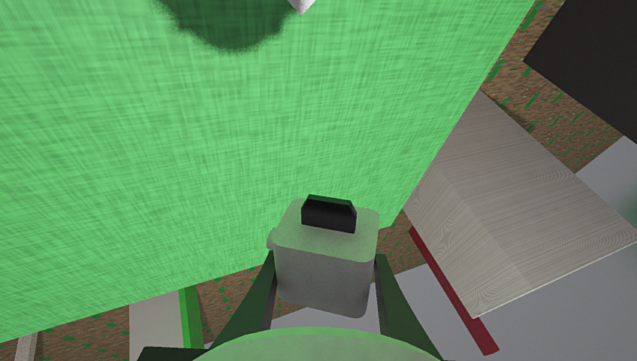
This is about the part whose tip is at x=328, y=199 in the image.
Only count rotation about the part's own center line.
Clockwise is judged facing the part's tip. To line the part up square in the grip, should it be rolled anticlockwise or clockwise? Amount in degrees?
anticlockwise, 12.2°
